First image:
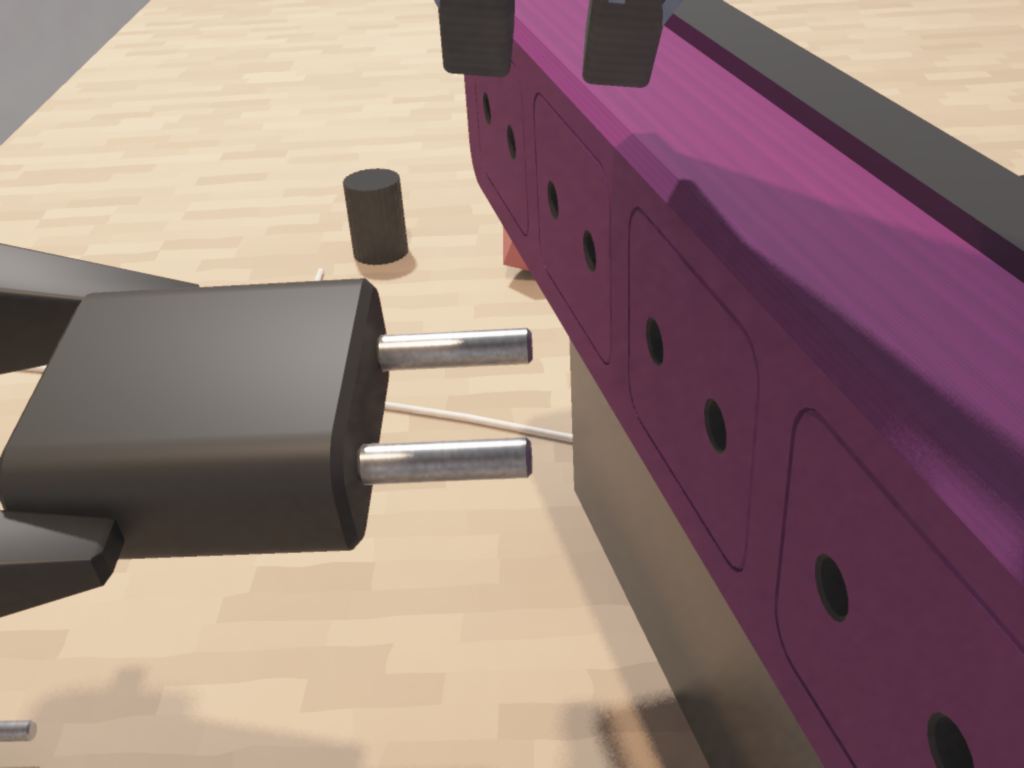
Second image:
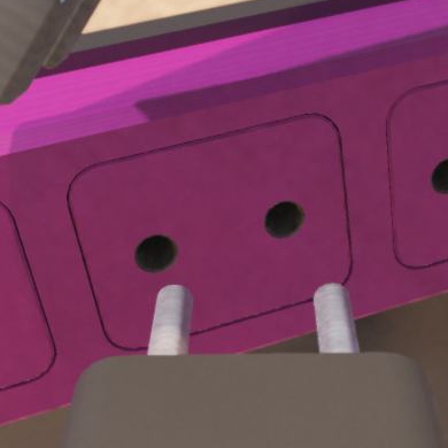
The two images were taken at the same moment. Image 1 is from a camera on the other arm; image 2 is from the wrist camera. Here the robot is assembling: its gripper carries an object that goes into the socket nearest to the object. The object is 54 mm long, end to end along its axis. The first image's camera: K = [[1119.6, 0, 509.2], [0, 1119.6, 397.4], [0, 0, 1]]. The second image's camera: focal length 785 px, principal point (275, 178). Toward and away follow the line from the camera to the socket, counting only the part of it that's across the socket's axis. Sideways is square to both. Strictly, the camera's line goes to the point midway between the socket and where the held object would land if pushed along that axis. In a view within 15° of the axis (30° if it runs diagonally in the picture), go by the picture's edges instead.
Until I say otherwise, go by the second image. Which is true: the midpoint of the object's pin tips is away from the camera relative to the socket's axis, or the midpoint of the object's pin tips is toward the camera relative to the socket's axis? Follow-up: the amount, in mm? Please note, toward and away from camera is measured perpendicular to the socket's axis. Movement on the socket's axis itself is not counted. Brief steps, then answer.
The second image: tip at (253, 296), socket at (221, 236)
The first image: tip at (531, 398), socket at (683, 381)
Let g be the gap along the axis, d the offset away from the second image's camera, and s the offset to the right in the second image
s ≈ 0.3 mm
In the second image it looks 8.2 mm out along the axis: 0.53 g + 0.85 d = 8.2
In the first image it looks 16.9 mm out along the axis: 0.95 g + 0.12 d - 0.3 s = 16.9
Solving: g = 18.1 mm, d = -1.6 mm
Answer: toward, 1.6 mm

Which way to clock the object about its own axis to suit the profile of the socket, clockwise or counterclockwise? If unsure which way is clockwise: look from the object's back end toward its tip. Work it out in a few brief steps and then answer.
Across its tip, its midline runs from (158, 297) to (348, 295)
Matched to the socket, that would run from (159, 306) to (348, 285)
So it's rolled about 7° clockwise
Answer: counterclockwise

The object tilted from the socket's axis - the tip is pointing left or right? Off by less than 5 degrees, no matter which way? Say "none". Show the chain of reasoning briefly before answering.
Tip at (253, 296)
20 mm back along its center line: (254, 417)
If it were straight, that would be at (307, 403)
The difference has a component of 53.8 px left
At about 10.09 px/mm, that's 53.8 / 10.09 = 5.3 mm
Its back end leans asin(5.3 / 20) = 15° that way, so its tip points right
Answer: right
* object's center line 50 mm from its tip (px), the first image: (99, 418)
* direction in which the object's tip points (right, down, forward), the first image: [1.00, -0.05, -0.06]
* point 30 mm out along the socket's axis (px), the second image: (285, 365)
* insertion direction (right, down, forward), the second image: [-0.29, -0.41, 0.86]
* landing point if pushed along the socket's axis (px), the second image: (219, 227)
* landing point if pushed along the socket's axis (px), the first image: (683, 370)

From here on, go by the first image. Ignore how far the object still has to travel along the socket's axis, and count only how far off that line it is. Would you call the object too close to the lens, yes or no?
Yes
